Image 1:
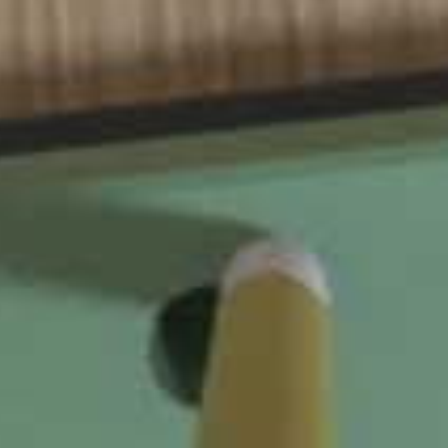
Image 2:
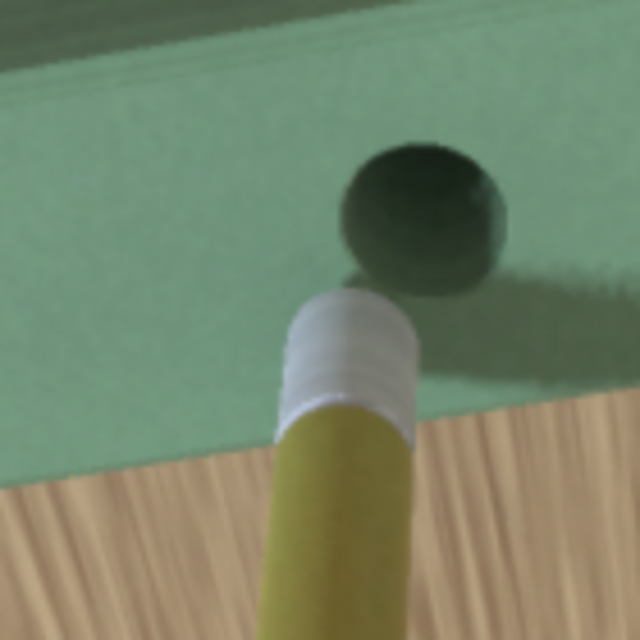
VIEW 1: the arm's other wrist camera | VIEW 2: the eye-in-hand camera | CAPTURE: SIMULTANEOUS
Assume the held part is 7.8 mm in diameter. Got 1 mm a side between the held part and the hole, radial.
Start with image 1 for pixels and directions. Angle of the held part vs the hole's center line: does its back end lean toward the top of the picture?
No
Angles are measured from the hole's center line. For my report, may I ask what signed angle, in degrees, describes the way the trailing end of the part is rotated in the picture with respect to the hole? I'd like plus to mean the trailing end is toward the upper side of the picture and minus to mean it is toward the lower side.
-2°
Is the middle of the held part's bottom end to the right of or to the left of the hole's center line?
Right
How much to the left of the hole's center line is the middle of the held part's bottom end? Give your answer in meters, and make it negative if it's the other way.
-0.0049
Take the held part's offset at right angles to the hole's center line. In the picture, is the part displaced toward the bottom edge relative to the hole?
No
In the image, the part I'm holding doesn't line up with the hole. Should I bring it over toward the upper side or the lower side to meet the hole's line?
lower
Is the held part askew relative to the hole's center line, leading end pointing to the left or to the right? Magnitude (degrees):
Right, 1°
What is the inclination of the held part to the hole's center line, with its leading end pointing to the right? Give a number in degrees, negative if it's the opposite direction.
1
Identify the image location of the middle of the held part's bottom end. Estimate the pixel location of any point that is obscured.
(274, 286)
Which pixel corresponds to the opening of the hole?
(211, 349)
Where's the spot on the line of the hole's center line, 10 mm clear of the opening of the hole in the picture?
(208, 374)
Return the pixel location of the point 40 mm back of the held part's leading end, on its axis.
(266, 414)
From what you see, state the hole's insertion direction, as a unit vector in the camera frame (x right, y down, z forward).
[-0.15, -0.14, 0.98]
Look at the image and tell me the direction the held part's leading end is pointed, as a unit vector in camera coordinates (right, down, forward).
[-0.14, -0.17, 0.98]
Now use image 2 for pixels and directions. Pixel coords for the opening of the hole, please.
(425, 224)
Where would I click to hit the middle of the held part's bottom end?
(353, 340)
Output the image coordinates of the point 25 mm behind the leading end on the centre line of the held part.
(337, 574)
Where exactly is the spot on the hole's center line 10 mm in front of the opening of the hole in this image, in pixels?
(420, 313)
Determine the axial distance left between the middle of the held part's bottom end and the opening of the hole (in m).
0.0034 m
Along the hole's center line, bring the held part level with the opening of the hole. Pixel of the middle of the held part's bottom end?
(356, 311)
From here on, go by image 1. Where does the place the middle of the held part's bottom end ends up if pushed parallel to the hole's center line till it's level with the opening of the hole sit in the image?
(274, 280)
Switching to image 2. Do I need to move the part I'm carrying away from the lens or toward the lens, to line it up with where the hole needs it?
I need to move it toward the lens.
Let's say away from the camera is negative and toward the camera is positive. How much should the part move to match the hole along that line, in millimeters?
+6.2 mm
